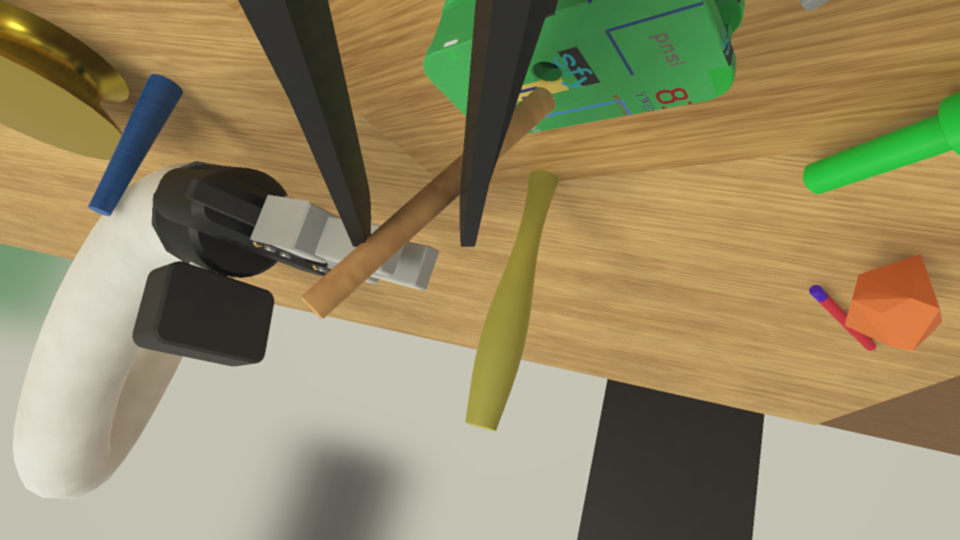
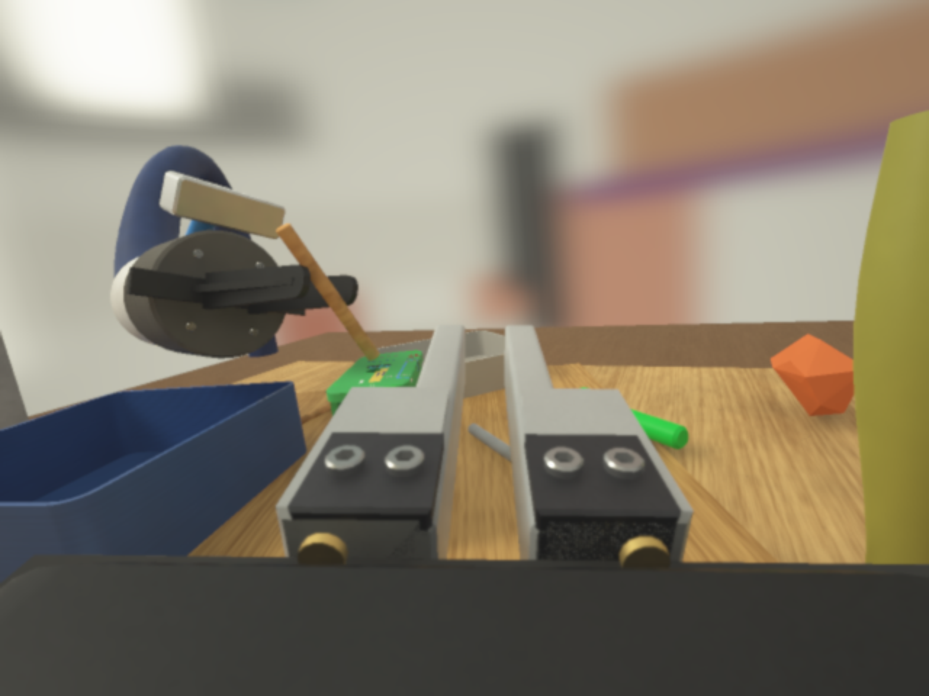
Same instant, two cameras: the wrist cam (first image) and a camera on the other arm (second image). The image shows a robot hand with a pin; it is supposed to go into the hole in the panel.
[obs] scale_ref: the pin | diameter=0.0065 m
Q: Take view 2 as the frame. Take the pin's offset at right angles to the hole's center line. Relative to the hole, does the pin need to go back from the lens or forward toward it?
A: Forward toward the lens, 0.8 mm.

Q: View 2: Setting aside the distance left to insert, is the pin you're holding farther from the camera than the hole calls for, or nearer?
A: Farther

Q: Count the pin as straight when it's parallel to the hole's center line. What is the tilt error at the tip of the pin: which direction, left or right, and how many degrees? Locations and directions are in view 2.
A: Right, 23°

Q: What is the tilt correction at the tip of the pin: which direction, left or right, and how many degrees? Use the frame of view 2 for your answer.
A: Left, 23°

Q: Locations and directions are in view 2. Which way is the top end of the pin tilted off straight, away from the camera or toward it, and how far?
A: Toward the camera, 19 degrees

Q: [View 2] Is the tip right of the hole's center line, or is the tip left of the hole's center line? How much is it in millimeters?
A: Right, 1.1 mm

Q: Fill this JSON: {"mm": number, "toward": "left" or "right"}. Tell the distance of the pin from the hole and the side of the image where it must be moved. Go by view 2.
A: {"mm": 1.1, "toward": "left"}
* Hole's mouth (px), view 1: (546, 73)
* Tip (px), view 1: (546, 97)
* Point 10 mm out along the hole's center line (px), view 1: (537, 107)
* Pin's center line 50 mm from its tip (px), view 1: (390, 237)
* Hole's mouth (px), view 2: (373, 370)
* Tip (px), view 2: (374, 356)
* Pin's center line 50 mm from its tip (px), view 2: (314, 272)
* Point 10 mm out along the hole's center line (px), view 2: (370, 350)
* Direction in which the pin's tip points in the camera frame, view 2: [0.37, 0.74, 0.55]
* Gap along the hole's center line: 6.7 mm
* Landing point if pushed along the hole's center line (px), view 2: (376, 369)
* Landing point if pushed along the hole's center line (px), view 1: (552, 74)

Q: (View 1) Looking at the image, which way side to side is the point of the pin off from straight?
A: Right

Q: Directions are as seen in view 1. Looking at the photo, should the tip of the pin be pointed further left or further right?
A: It should be pointed further left.
